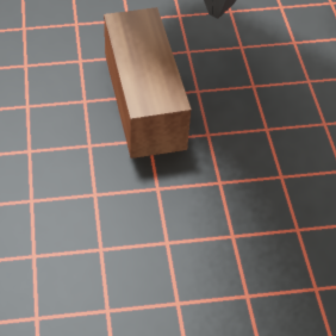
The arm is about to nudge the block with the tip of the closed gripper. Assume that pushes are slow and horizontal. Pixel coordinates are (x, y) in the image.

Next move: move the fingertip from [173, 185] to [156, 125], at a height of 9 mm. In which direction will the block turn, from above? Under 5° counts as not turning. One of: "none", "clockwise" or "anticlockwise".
none
